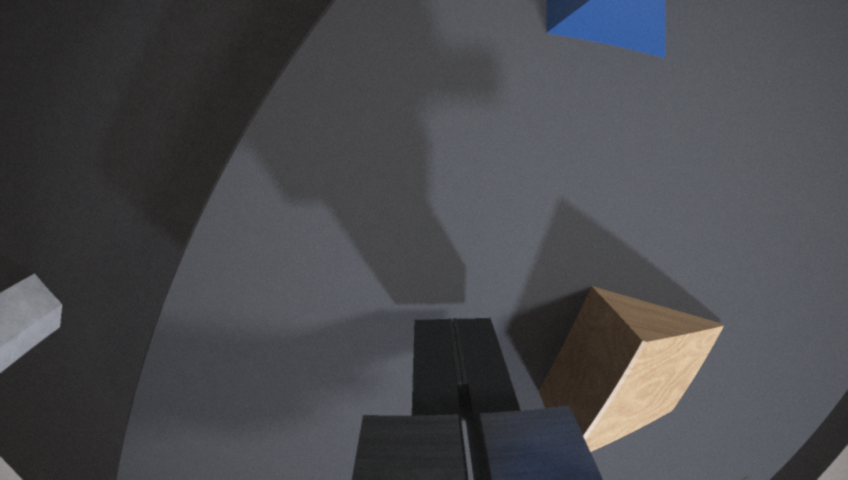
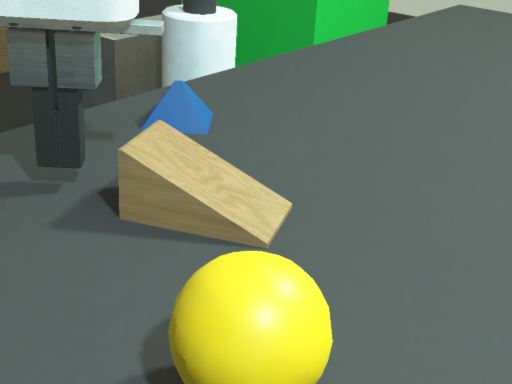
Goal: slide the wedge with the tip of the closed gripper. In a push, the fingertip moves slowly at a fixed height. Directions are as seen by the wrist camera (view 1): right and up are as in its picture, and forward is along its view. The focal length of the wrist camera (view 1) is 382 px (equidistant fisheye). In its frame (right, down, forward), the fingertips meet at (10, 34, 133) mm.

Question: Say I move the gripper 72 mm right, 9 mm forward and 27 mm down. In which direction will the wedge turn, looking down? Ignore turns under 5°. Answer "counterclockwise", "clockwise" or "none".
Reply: counterclockwise

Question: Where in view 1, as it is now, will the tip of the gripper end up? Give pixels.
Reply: (615, 382)

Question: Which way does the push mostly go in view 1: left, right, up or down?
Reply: right
